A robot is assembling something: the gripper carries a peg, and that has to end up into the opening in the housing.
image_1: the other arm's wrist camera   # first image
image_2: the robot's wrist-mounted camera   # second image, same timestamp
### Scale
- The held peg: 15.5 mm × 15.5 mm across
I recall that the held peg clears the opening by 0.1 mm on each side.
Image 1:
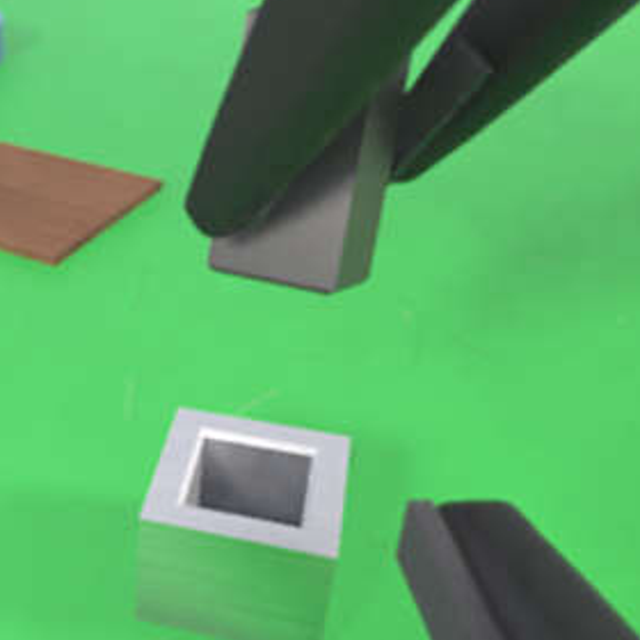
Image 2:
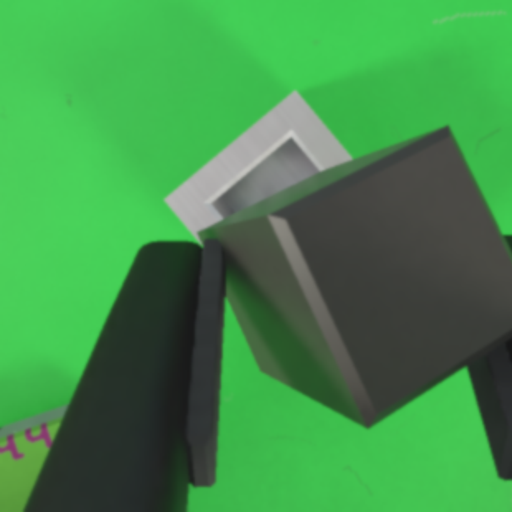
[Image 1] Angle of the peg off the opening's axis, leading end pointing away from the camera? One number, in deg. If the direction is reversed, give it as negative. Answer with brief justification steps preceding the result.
If it were straight, the peg would be seen about 62° from end-on
It's seen about 82° from end-on
Its rear end leans 82 - 62 = 20° away from the camera, so its leading end points towards the camera
Answer: -20

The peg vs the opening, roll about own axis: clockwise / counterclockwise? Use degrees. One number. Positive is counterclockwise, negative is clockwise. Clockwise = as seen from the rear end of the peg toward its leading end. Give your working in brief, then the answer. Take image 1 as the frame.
Across its leading end, its midline runs from (235, 267) to (345, 289)
Matched to the opening, that would run from (231, 268) to (347, 288)
So it's rolled about 15° clockwise
Answer: -15

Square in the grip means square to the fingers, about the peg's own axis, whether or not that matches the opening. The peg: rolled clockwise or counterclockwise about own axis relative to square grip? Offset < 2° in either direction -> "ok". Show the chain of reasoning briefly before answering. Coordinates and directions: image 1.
Across its leading end, its midline runs from (235, 267) to (345, 289)
Square in the fingers, that would run from (248, 266) to (332, 291)
So it's rolled about 25° counterclockwise
Answer: counterclockwise

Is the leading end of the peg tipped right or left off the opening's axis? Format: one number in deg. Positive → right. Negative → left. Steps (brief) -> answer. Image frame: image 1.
Leading end at (288, 278)
10 mm back along its center line: (303, 196)
If it were straight, that would be at (298, 203)
The difference has a component of 4.4 px right
At about 8.69 px/mm, that's 4.4 / 8.69 = 0.5 mm
Its rear end leans asin(0.5 / 10) = 3° that way, so its leading end points left
Answer: -3

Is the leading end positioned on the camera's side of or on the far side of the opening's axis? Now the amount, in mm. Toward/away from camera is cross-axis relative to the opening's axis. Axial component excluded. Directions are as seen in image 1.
camera's side, 0.4 mm
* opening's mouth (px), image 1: (250, 475)
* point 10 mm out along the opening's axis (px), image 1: (257, 417)
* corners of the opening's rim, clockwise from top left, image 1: (204, 432), (313, 451), (301, 524), (183, 500)
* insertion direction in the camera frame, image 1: [0.00, 0.85, 0.52]
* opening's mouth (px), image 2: (284, 210)
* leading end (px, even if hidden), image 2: (290, 266)
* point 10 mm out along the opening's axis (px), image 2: (283, 221)
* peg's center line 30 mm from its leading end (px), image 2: (412, 267)
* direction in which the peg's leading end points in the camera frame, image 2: [-0.27, 0.21, 0.94]
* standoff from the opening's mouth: 31.6 mm
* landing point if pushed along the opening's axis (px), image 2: (290, 221)
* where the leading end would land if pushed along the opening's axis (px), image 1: (263, 479)
